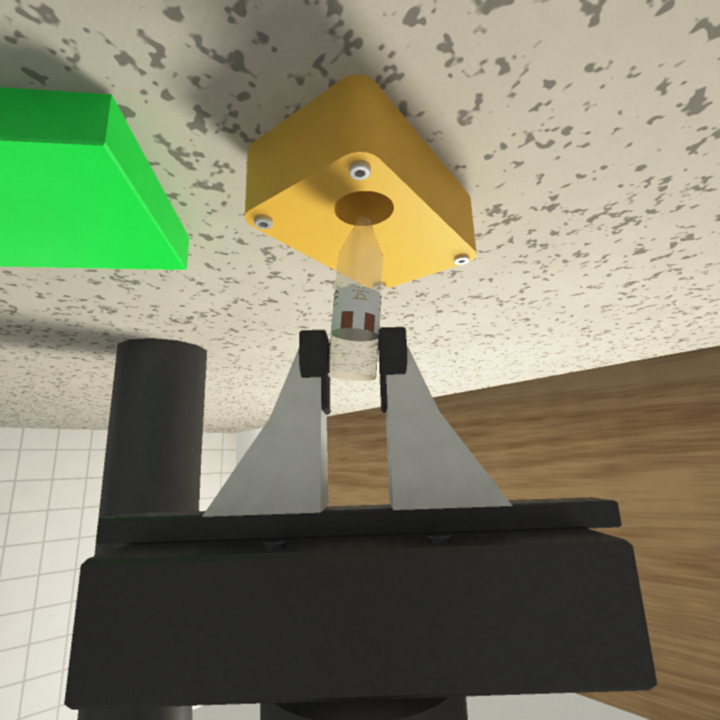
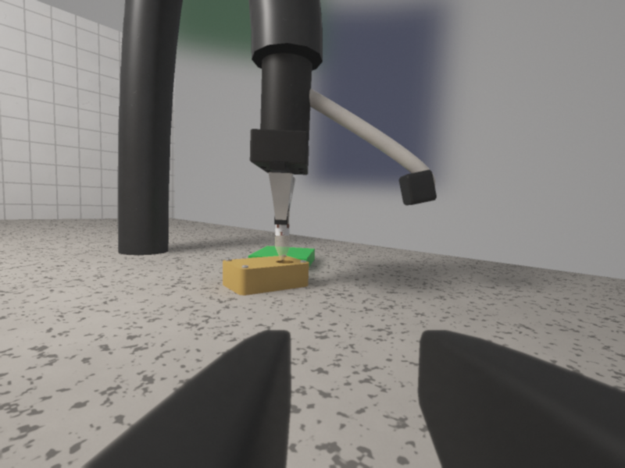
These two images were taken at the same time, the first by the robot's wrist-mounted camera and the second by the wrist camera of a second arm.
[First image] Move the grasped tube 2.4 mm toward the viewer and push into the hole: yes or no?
No. Swing the grasped tube's back end 6 deg to the right, pivoting on its leading end. Then make that move, and push it straight in.

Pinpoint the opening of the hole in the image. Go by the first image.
[364, 209]

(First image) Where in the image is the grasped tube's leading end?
[364, 219]

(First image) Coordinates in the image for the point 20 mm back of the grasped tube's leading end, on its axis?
[358, 285]

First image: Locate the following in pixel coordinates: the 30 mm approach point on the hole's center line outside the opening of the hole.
[368, 309]

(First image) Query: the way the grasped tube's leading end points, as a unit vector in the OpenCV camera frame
[0.07, -0.98, 0.21]

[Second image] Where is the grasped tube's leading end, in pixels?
[282, 259]

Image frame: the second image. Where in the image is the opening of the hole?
[284, 261]

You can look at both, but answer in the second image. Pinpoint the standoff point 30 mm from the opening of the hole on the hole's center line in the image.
[285, 230]

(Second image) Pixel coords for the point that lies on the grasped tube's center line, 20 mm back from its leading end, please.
[282, 238]

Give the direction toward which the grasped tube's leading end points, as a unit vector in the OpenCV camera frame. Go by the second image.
[-0.01, 1.00, -0.01]

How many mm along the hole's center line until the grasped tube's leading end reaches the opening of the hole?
1.7 mm

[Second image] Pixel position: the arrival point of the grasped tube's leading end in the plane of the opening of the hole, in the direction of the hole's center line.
[282, 261]

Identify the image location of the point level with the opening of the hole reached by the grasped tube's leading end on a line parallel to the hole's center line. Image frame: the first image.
[363, 214]

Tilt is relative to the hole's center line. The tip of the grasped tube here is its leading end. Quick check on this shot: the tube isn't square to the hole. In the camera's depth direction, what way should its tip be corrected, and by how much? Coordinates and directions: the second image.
Away from the camera, 6°

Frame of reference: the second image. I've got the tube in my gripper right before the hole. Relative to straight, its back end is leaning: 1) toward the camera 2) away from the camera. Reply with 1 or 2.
2
